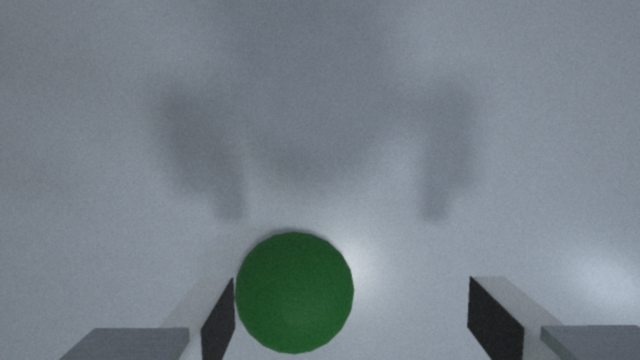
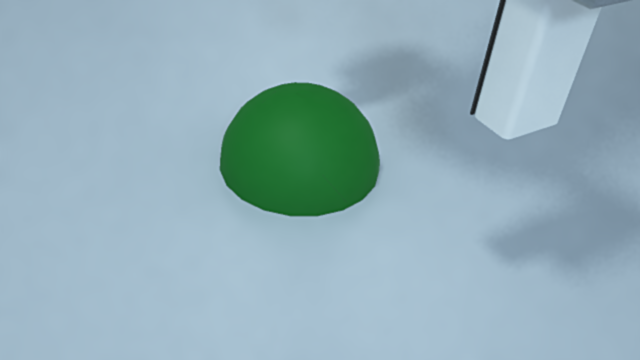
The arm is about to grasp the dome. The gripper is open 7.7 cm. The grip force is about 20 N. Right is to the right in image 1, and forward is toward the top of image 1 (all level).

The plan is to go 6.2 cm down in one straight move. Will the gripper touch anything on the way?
Yes
